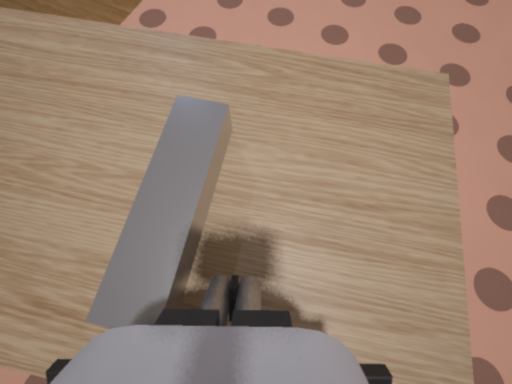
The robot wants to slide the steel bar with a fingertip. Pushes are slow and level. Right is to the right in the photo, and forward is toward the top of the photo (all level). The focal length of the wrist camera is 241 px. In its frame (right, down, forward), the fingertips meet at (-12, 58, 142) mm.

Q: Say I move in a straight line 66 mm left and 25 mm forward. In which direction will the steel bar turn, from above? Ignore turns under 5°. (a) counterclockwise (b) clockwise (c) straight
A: b
